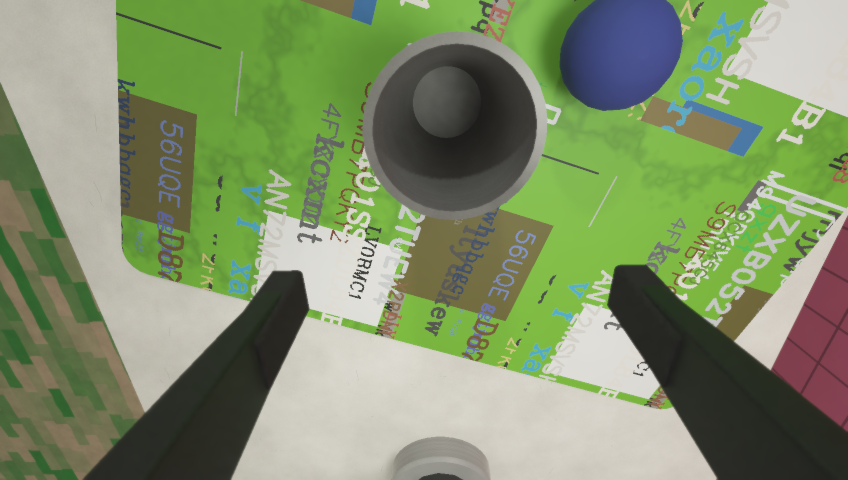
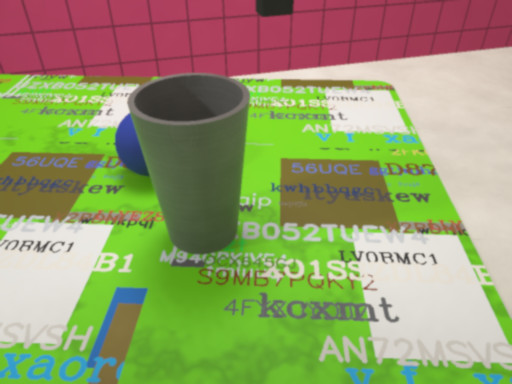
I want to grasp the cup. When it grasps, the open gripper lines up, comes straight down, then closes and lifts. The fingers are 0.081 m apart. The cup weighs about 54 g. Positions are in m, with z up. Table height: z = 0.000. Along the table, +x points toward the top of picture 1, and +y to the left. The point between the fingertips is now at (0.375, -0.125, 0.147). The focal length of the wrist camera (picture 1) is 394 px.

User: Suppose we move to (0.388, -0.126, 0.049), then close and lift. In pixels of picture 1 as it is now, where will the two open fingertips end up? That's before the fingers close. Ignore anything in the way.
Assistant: (364, 154) and (535, 150)

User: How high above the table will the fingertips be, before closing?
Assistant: 0.049 m

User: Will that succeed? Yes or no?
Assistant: Yes
